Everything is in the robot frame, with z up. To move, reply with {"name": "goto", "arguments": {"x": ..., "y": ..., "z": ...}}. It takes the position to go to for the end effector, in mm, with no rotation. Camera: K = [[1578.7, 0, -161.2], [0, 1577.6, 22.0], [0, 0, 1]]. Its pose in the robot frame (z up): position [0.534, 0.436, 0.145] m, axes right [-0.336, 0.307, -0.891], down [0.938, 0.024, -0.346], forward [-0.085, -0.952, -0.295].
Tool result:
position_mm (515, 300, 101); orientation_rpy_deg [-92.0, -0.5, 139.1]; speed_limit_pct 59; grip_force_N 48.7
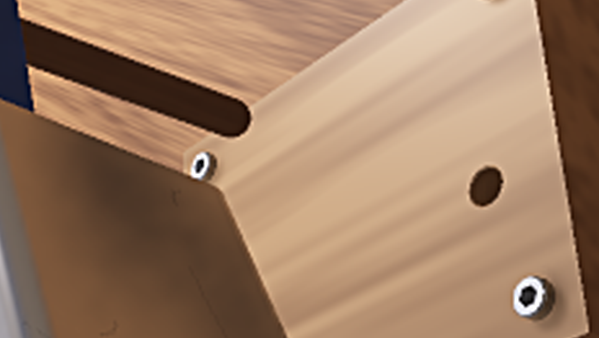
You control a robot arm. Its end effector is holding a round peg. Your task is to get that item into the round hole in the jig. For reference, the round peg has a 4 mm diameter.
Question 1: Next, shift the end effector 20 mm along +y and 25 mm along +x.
{"name": "goto", "arguments": {"x": 540, "y": 320, "z": 101}}
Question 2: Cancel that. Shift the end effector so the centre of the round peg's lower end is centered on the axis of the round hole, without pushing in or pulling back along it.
{"name": "goto", "arguments": {"x": 511, "y": 294, "z": 101}}
